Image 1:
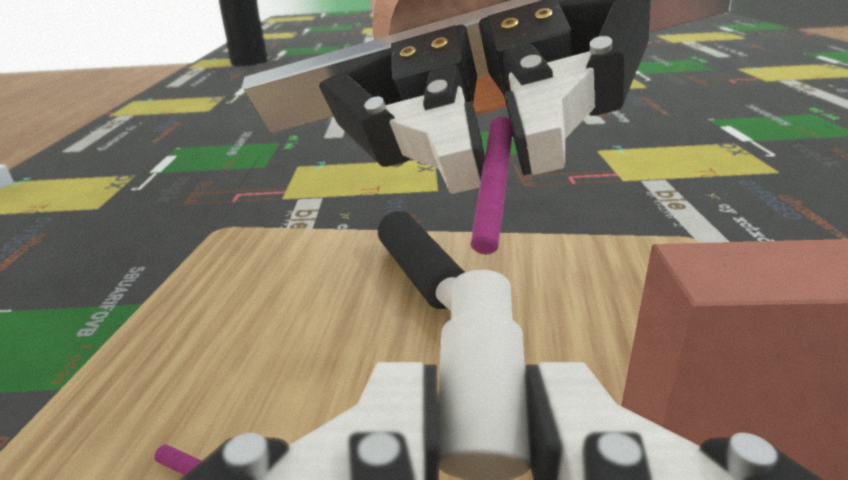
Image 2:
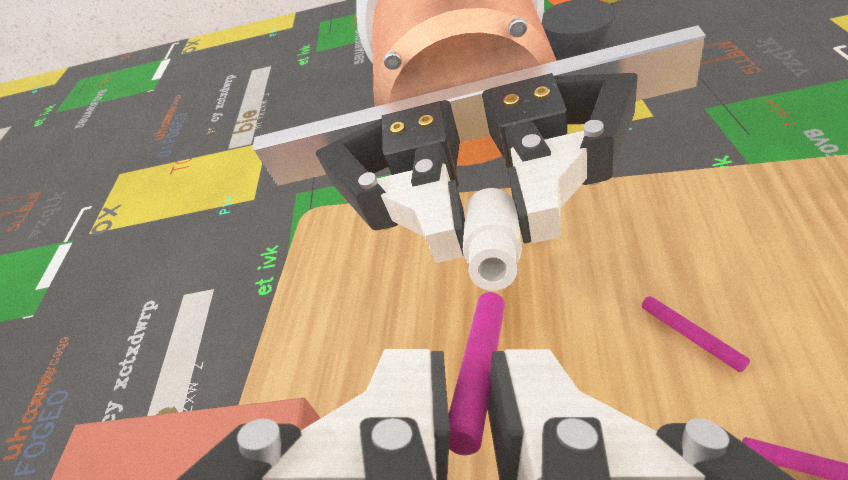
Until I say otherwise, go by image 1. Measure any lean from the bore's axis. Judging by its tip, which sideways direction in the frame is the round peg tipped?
Left
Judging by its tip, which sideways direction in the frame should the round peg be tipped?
Right
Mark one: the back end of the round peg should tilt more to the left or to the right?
left
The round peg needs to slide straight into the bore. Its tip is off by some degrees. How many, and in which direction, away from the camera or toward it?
2 degrees, away from the camera.
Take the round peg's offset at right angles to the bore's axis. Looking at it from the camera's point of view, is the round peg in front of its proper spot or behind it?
behind
